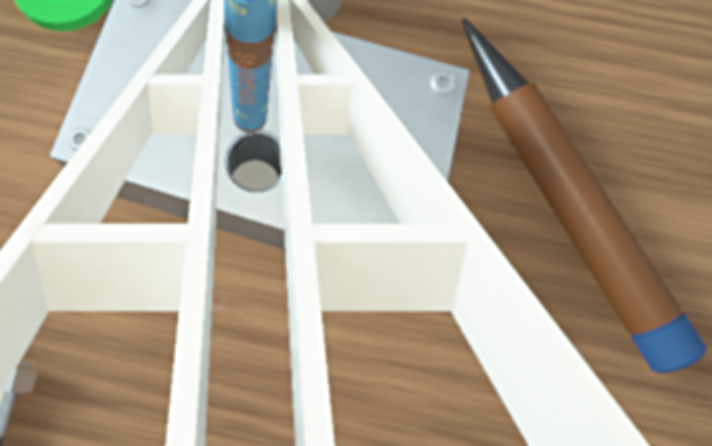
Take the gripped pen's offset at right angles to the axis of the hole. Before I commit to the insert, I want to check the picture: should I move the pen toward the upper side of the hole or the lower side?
Move it toward the lower side in the picture.

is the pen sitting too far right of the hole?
no

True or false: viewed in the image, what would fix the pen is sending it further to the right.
True

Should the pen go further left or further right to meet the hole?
right
